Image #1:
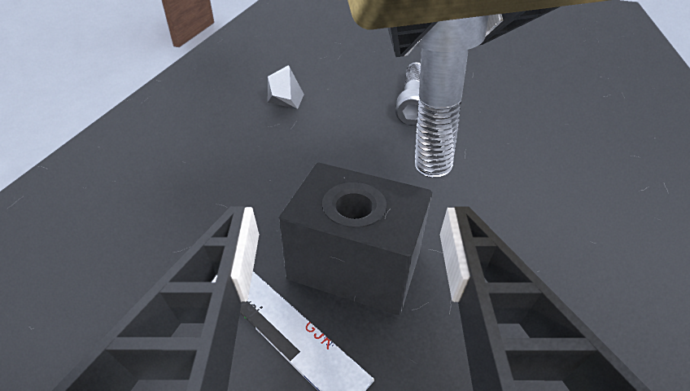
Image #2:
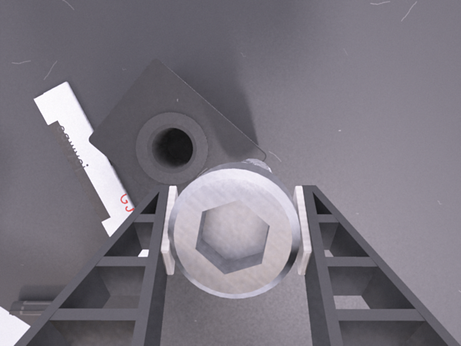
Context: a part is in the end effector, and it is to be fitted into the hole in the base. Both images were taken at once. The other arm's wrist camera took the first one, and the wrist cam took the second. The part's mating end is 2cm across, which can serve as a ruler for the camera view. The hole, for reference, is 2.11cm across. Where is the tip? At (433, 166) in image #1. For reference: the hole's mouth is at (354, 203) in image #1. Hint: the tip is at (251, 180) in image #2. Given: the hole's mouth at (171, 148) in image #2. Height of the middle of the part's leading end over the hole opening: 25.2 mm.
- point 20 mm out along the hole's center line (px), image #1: (355, 175)
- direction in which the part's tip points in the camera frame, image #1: [0.07, 0.72, 0.69]
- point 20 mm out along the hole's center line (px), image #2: (165, 151)
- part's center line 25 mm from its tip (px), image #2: (248, 190)
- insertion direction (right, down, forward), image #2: [0.00, -0.13, 0.99]
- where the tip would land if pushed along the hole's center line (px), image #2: (249, 173)
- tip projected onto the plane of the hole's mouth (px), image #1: (426, 201)

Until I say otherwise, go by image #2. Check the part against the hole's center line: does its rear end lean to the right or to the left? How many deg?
6 deg left

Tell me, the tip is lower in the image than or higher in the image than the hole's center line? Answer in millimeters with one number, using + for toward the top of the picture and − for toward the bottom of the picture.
-12.3

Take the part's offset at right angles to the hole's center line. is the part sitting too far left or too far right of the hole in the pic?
too far right
